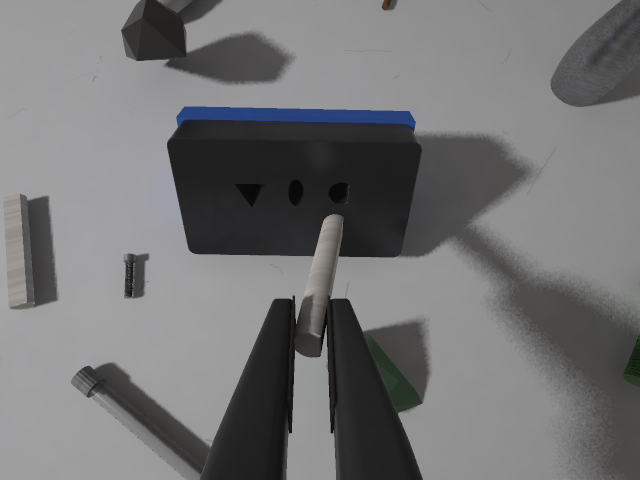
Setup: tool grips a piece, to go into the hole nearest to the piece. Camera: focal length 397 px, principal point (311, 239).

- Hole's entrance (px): (340, 193)
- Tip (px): (335, 225)
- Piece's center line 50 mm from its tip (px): (317, 313)
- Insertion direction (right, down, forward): [0.00, -0.60, 0.80]
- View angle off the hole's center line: 31 deg
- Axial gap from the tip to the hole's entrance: 23.5 mm
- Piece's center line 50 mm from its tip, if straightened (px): (343, 317)
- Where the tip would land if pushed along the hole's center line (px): (333, 195)
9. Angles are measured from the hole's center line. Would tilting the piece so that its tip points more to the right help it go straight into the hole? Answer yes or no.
no
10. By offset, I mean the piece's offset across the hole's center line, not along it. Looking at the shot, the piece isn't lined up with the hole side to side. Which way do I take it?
Right
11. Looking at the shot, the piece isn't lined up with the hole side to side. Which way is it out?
Left
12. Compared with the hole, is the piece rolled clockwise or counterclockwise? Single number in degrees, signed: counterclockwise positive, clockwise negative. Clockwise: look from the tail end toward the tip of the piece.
1
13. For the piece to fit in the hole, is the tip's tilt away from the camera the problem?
Yes
